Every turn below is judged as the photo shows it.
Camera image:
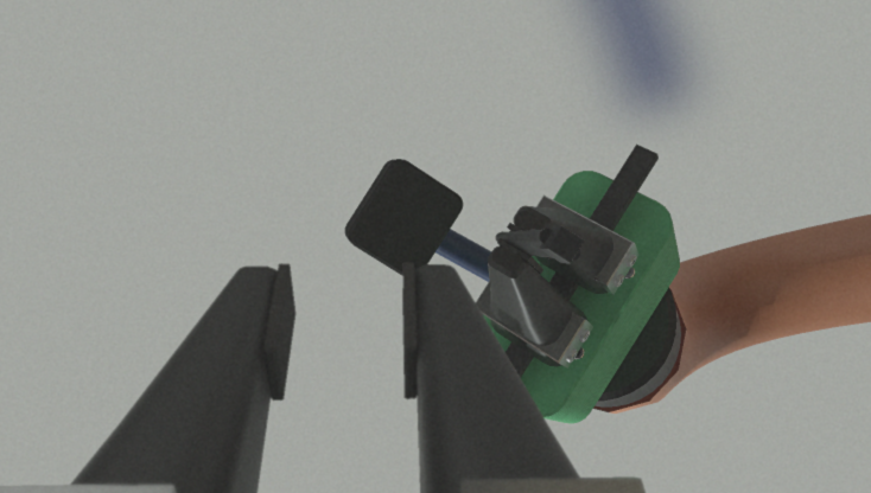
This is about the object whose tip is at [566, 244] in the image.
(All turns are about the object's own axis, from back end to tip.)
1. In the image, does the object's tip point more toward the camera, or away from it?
Toward
